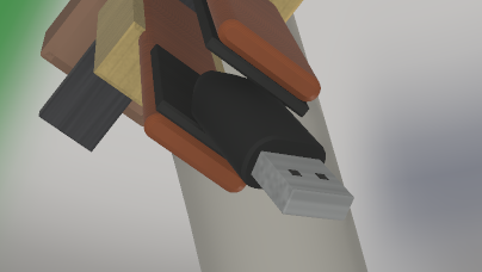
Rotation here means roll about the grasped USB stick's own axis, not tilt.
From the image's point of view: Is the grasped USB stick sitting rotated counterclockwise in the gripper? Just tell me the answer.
yes
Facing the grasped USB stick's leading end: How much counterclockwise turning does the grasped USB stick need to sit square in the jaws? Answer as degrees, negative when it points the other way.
-17.9
